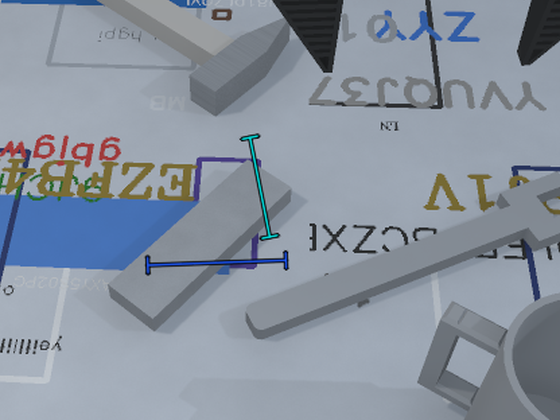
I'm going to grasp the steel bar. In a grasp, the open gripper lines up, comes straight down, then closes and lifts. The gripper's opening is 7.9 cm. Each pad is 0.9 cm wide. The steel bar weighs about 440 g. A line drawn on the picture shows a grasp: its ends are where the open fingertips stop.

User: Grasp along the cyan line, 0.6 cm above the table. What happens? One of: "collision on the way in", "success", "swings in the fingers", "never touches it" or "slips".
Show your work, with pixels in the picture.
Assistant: Open fingertips: (249, 137) and (269, 236)
Way in: clear.
The fingers overlap it by 0.8 cm from their tips.
They meet a corner or a slope.
That's too steep for friction to hold.
Answer: slips
